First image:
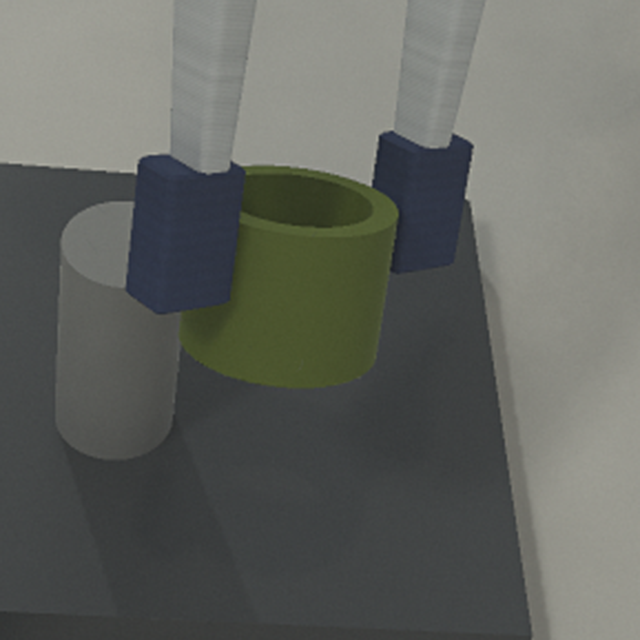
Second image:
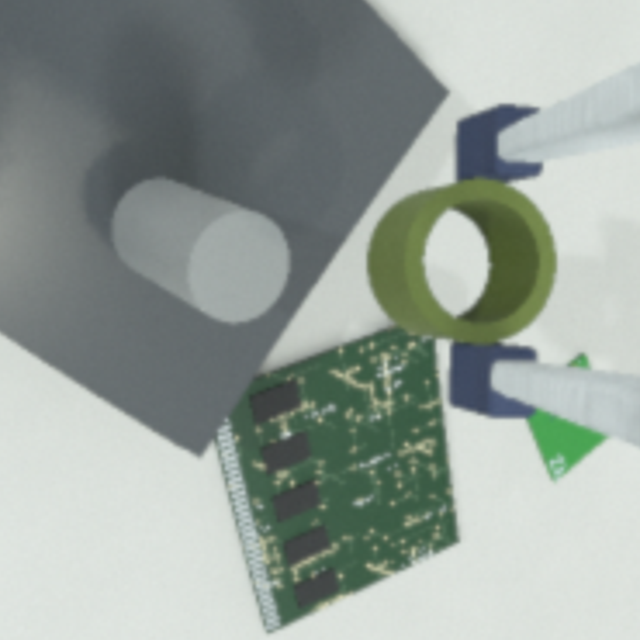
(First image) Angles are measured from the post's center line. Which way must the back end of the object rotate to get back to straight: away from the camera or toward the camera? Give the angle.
Toward the camera, 21°
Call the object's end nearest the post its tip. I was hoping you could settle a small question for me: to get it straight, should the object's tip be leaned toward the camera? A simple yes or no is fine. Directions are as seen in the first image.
No
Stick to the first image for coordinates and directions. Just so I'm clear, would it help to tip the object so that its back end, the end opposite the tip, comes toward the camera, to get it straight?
Yes
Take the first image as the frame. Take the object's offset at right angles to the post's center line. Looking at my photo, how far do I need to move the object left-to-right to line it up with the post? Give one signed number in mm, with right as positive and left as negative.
-22.0 mm
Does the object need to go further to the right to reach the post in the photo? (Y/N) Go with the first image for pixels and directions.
N
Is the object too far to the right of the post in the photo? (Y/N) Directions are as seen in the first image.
Y
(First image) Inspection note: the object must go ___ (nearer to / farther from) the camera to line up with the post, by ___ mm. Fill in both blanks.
Farther from, 25.6 mm
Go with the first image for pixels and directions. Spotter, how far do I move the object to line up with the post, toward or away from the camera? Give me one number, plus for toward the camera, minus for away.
-25.6 mm
